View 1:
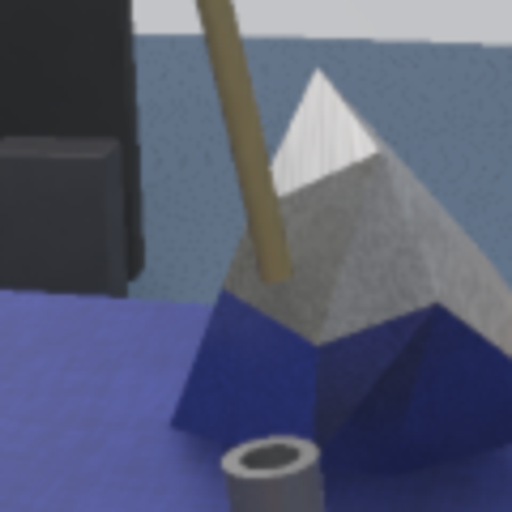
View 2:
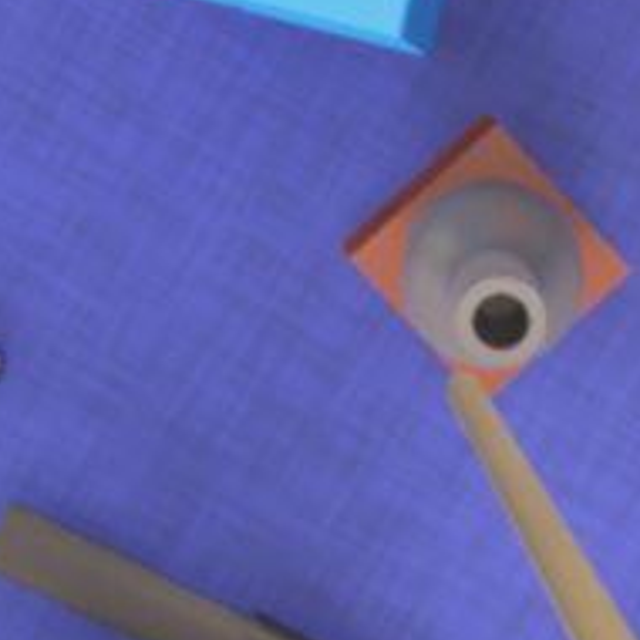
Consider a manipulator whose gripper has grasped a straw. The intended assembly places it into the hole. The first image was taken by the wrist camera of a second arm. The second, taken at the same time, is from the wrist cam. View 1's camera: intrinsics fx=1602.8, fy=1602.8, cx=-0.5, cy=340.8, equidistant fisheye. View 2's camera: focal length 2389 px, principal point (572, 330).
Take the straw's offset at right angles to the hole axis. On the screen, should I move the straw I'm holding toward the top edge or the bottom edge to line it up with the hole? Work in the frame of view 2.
top
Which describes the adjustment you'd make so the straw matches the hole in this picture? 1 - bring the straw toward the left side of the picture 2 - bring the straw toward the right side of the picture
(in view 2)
2
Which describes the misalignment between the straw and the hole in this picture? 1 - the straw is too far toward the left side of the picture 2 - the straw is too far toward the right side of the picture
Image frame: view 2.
1
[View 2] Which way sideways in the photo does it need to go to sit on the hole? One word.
right
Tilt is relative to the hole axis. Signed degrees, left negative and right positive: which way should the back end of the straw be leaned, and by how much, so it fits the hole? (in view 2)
-5°
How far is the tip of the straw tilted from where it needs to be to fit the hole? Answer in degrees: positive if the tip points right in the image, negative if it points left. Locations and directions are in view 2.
-5°
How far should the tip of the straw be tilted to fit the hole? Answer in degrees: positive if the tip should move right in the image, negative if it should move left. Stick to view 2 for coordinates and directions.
+5°
